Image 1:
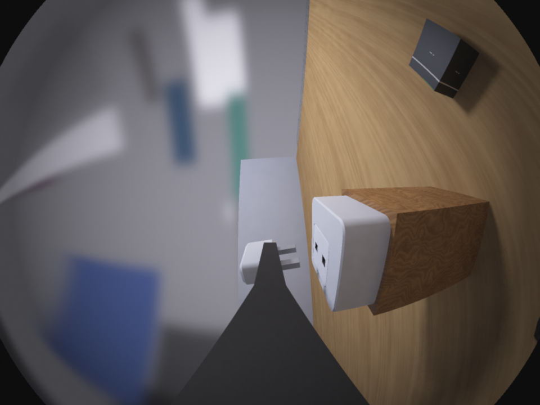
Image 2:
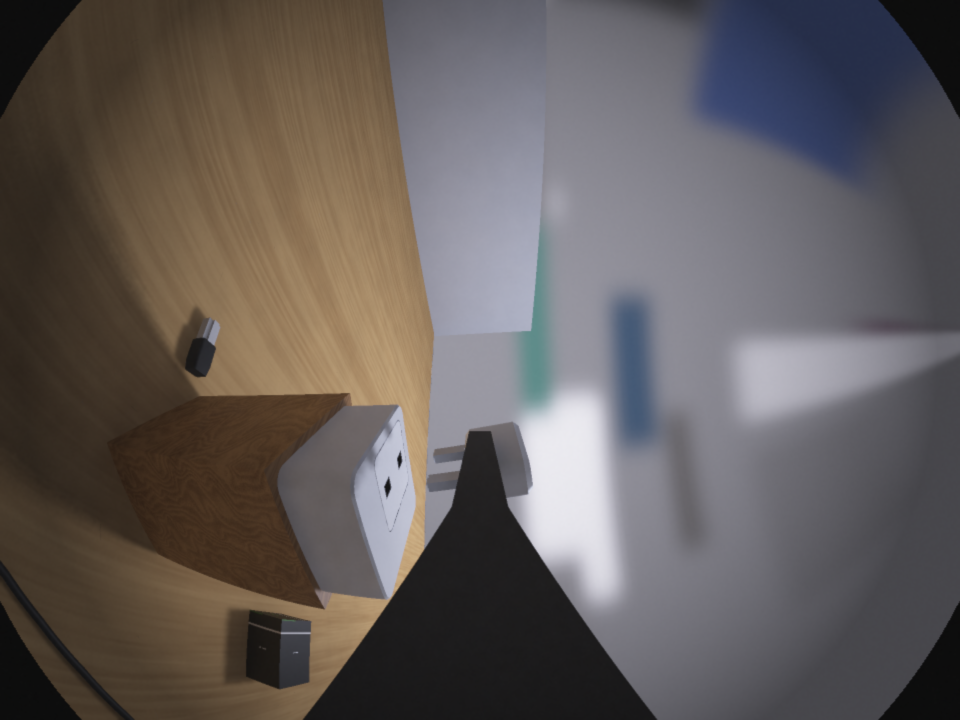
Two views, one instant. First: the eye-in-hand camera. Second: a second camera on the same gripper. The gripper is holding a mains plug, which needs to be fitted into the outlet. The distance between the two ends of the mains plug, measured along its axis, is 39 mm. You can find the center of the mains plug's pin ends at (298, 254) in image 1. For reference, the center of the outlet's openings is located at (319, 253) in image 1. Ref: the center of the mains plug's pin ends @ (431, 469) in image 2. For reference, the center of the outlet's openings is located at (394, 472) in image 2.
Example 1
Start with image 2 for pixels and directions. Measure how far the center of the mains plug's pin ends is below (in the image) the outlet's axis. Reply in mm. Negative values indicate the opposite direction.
-1.4
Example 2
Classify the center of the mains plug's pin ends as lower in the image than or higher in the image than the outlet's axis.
higher
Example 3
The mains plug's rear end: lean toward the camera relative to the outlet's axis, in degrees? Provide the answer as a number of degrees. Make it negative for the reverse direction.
3.1
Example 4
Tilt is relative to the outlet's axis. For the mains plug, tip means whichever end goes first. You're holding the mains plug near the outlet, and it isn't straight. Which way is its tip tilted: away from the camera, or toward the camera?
away
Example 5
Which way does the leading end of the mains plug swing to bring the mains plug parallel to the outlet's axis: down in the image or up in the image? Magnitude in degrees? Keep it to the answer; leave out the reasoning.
6.4 degrees up
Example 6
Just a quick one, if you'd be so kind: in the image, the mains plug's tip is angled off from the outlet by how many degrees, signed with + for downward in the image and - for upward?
+6.4°
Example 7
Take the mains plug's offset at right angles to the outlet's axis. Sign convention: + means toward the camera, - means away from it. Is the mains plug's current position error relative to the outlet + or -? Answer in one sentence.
The error is -.
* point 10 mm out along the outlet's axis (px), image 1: (305, 254)
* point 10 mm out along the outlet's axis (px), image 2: (417, 472)
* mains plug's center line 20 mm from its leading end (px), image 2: (479, 461)
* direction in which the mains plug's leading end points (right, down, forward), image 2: [-0.98, 0.18, 0.02]
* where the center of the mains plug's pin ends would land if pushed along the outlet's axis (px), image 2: (395, 469)
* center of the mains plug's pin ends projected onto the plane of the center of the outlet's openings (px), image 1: (319, 252)
